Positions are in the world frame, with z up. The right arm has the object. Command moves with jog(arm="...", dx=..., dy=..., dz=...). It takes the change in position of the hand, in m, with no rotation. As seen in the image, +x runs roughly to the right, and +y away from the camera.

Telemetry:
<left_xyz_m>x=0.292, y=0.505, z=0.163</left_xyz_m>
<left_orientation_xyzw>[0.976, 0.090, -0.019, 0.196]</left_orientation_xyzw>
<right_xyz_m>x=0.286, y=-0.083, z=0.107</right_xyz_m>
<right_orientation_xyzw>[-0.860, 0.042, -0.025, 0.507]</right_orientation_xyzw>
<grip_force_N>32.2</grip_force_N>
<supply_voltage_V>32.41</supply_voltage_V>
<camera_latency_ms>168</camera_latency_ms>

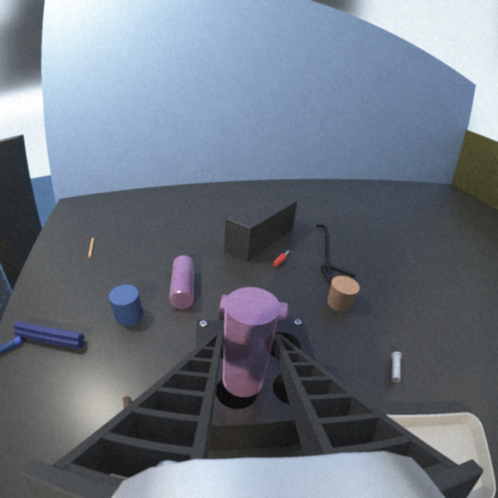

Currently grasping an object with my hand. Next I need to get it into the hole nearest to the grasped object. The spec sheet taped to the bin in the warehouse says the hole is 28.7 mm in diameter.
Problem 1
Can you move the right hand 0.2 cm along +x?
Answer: jog(arm="right", dx=0.002, dy=0.000, dz=0.000)
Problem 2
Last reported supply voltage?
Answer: 32.41 V
